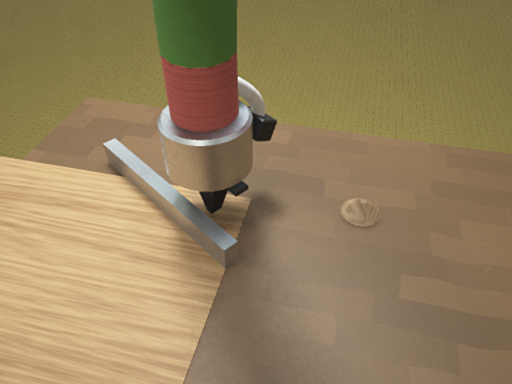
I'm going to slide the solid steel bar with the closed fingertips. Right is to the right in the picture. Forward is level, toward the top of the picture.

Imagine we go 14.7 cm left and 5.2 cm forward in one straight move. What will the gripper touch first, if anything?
The solid steel bar
